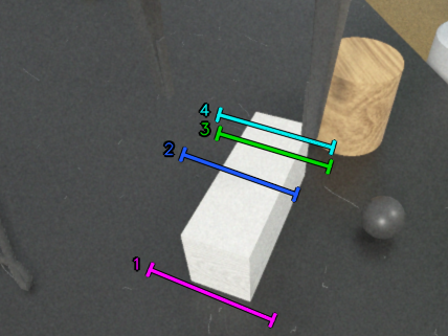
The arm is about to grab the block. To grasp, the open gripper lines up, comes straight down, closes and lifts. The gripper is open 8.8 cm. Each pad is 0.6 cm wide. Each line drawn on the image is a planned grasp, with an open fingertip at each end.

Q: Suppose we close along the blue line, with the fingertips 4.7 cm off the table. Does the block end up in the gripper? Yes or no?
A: Yes
